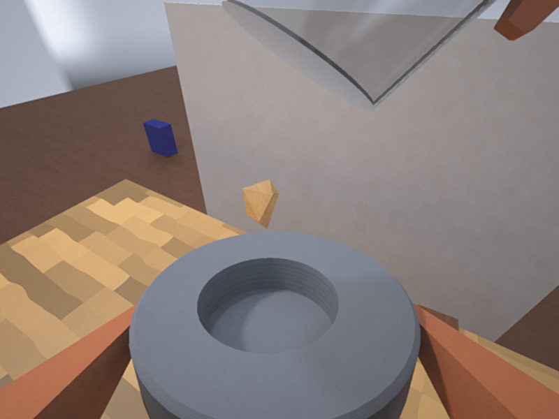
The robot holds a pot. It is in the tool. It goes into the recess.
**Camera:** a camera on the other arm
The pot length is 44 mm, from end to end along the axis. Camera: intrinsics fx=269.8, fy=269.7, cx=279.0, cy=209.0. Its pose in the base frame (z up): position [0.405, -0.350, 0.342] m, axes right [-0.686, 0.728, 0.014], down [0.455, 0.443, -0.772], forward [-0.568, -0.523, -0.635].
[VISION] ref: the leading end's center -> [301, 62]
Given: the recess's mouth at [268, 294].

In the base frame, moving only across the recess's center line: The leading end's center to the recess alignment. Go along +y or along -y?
-y

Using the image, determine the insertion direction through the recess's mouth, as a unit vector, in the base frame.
[0.22, 0.22, -0.95]

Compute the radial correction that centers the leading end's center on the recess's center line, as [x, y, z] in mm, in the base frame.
[5.6, -8.1, -0.6]

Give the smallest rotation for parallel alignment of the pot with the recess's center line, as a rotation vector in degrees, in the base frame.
[23, 19, 10]

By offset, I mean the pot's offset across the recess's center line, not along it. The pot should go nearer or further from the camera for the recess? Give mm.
Further, 1.5 mm.

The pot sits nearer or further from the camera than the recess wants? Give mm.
Nearer, 1.5 mm.

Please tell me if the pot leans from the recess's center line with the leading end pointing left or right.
Left

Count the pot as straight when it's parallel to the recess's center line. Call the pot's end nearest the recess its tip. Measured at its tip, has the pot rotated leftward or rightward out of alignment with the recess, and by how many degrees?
Leftward, 31°

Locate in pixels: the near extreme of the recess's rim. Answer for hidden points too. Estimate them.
[264, 353]

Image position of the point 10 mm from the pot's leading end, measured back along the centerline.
[322, 26]

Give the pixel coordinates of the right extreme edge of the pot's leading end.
[369, 111]

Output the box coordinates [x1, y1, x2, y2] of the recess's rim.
[197, 258, 338, 352]

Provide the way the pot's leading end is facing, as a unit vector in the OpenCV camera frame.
[-0.52, 0.78, 0.34]

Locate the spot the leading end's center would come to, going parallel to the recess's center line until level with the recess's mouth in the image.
[294, 297]

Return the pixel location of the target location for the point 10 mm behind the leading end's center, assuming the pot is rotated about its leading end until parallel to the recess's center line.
[302, 19]

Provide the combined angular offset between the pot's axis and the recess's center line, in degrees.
31 degrees

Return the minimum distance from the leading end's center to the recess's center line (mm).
9.9 mm
